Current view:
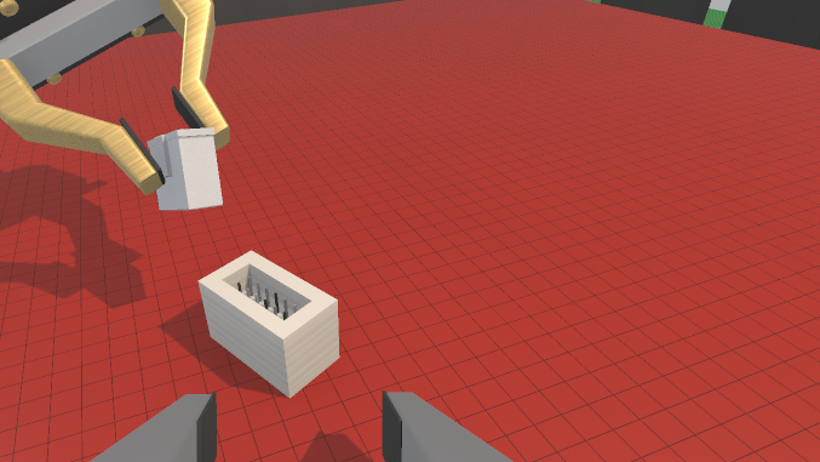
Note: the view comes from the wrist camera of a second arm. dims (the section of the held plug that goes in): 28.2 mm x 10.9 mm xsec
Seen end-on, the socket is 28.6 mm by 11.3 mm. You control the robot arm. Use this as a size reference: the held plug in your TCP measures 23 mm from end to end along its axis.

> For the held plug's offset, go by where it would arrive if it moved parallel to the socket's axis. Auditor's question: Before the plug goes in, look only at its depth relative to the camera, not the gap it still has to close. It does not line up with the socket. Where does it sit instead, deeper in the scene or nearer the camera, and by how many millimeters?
Deeper in the scene, 27.2 mm
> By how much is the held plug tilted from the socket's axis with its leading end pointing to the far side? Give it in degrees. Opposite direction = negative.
-27
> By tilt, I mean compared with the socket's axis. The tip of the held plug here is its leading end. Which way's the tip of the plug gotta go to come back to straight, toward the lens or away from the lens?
Away
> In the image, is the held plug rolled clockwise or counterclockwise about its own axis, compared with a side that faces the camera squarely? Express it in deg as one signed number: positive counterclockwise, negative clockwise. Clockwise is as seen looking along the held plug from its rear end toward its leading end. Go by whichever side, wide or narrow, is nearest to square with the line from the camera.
20
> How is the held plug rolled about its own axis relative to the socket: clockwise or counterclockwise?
Clockwise
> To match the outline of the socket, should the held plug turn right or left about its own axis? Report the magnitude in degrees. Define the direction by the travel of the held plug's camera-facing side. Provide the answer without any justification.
Right, 10 deg
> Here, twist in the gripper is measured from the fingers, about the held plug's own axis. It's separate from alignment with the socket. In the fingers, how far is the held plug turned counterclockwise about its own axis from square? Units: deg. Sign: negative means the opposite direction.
13
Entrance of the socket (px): [265, 290]
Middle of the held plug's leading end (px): [189, 208]
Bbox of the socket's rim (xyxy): [221, 263, 311, 320]
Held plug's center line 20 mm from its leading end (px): [180, 145]
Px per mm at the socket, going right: 3.3
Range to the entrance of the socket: 16.2 cm
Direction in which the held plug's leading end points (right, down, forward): [0.12, 0.98, 0.15]
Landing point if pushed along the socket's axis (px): [198, 251]
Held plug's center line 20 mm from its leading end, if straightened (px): [177, 150]
